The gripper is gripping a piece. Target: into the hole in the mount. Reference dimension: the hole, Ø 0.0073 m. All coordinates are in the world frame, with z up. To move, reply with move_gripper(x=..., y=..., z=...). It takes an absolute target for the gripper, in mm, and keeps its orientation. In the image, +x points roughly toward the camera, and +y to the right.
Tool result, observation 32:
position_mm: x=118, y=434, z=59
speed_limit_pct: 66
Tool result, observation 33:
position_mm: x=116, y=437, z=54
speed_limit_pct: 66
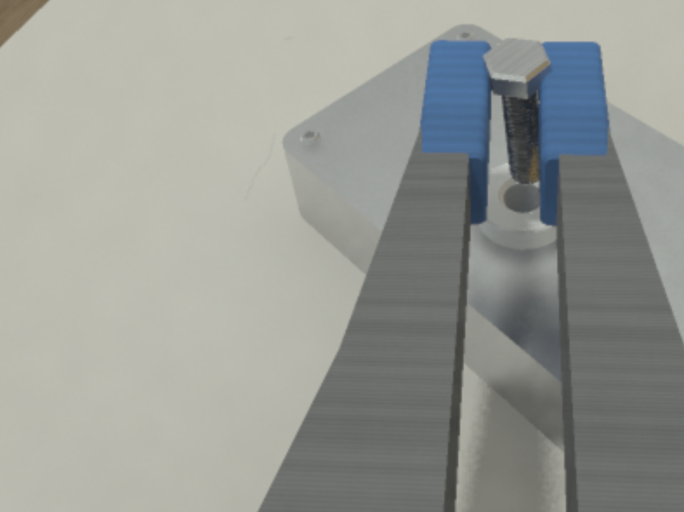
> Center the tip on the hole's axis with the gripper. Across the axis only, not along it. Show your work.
Now at x=116, y=437, z=54
Move by x=-5, y=0, z=0
x: 116 - 5 = 111
y: 437 + 0 = 437
z: 54 + 0 = 54
=> move_gripper(x=111, y=437, z=54)
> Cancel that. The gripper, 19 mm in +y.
move_gripper(x=116, y=456, z=54)
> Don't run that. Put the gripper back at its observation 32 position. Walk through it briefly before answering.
Now at x=116, y=437, z=54
Move by x=2, y=-3, z=5
x: 116 + 2 = 118
y: 437 - 3 = 434
z: 54 + 5 = 59
=> move_gripper(x=118, y=434, z=59)
